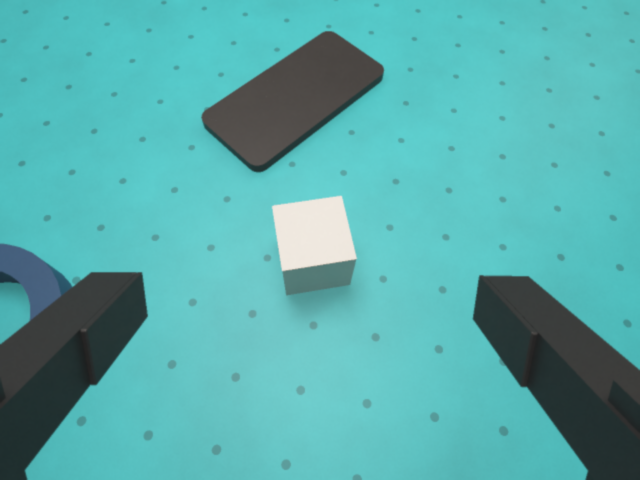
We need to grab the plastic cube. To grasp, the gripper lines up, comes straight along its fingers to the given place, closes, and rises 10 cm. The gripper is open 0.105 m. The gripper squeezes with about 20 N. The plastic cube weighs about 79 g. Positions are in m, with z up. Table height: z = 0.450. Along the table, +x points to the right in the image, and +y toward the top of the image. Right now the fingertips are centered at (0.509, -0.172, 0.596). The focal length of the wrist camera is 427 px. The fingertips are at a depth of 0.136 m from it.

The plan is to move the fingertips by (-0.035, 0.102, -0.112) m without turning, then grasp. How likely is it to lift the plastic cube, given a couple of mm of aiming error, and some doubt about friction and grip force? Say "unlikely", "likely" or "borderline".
unlikely
